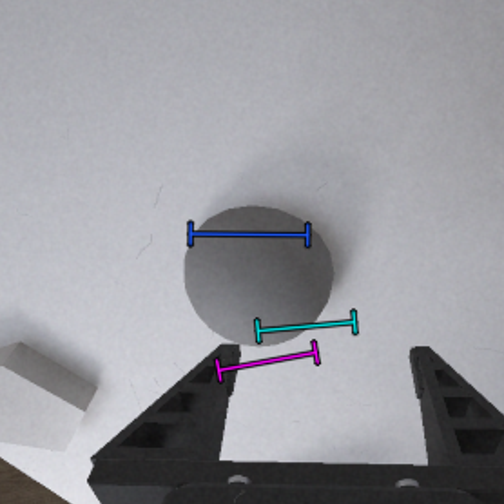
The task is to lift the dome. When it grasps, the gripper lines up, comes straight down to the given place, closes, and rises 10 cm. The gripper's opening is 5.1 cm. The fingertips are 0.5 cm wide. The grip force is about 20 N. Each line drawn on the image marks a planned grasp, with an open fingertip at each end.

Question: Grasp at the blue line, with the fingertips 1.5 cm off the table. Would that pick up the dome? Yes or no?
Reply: No
